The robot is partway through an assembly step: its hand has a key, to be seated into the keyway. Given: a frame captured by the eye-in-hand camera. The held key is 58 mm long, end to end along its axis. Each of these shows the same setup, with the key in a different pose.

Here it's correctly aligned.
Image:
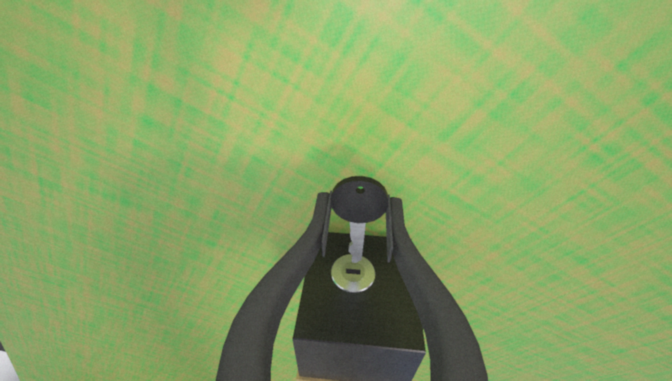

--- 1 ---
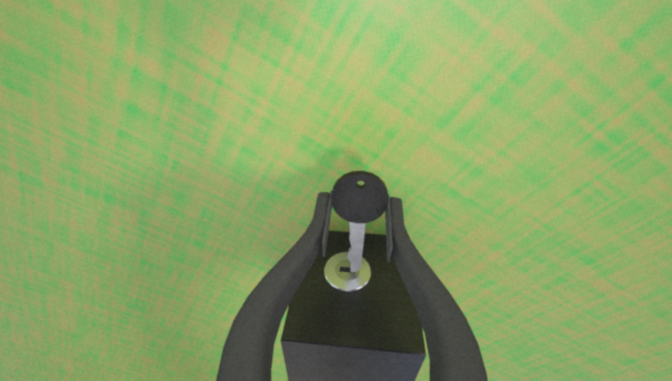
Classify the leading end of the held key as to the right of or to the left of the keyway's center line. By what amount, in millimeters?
2.9 mm right

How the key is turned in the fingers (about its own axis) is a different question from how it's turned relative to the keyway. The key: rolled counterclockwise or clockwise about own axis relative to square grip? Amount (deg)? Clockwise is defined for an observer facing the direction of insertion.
0.0°

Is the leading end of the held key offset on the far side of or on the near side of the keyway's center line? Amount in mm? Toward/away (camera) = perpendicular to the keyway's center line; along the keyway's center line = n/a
1.8 mm to the near side

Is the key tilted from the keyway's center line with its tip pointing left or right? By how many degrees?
0.4° left
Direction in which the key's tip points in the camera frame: [-0.04, 0.87, 0.50]

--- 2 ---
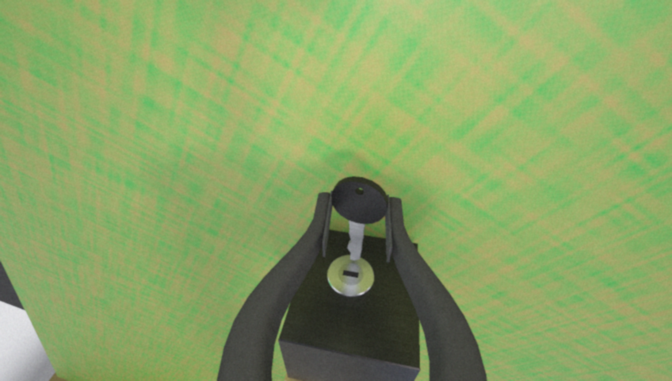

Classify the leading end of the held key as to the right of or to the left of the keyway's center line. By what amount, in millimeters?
0.5 mm right

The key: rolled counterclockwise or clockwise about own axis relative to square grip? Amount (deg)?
12.3° clockwise

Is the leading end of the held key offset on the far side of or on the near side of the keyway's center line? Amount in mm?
9.0 mm to the far side

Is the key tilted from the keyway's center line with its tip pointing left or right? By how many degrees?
0.5° left
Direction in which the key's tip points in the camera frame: [-0.02, 0.73, 0.68]

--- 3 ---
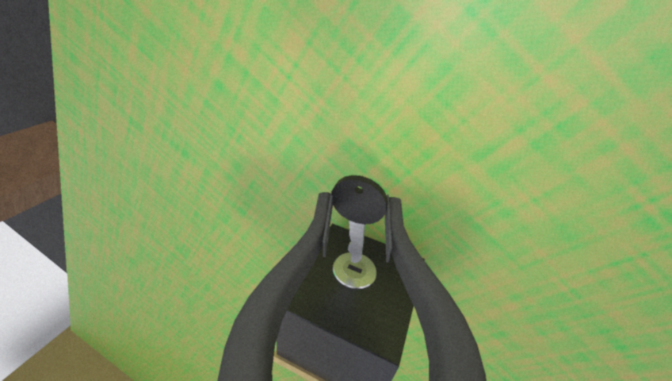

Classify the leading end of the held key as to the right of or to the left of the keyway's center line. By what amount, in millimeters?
1.7 mm left

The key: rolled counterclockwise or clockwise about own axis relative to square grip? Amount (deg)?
14.7° clockwise

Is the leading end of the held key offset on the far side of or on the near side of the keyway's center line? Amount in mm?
2.2 mm to the near side

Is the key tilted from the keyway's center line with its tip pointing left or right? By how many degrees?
4.7° right
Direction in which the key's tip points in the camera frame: [-0.01, 0.76, 0.65]

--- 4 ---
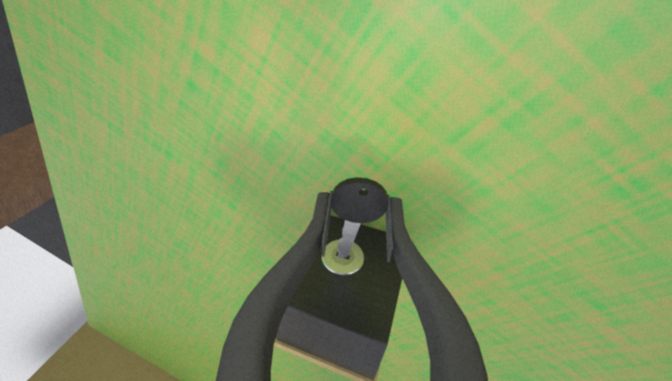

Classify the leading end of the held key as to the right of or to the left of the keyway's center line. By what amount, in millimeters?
1.6 mm left

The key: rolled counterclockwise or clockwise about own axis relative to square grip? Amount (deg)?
0.2° clockwise

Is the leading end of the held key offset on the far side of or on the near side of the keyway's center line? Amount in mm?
7.4 mm to the near side

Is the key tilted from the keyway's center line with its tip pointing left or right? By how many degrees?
8.1° left
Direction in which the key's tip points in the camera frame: [-0.18, 0.70, 0.69]

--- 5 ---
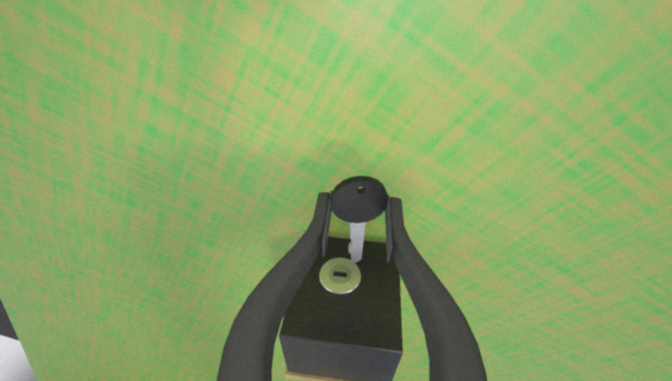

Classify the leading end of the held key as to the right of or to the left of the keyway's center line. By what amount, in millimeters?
7.4 mm right

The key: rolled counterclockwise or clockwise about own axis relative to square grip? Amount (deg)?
8.9° counterclockwise

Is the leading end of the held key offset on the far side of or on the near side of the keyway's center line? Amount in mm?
4.2 mm to the near side

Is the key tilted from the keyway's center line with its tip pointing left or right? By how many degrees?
0.3° left
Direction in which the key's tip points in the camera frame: [-0.02, 0.76, 0.65]

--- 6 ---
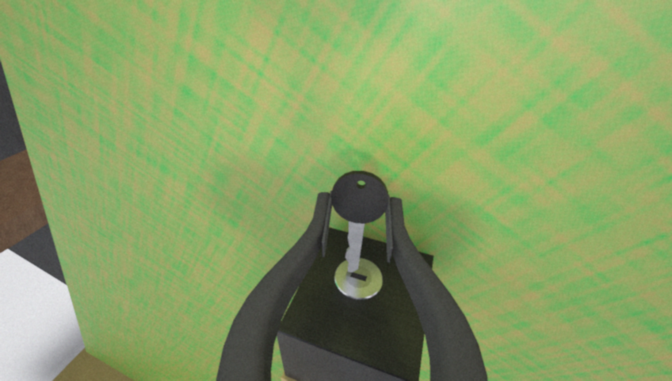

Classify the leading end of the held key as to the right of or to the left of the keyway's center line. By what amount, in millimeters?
4.7 mm left

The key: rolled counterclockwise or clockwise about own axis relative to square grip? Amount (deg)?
4.7° clockwise

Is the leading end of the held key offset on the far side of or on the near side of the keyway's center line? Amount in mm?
2.2 mm to the far side

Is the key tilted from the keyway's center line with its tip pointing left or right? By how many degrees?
1.4° left
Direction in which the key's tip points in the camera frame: [-0.07, 0.87, 0.50]
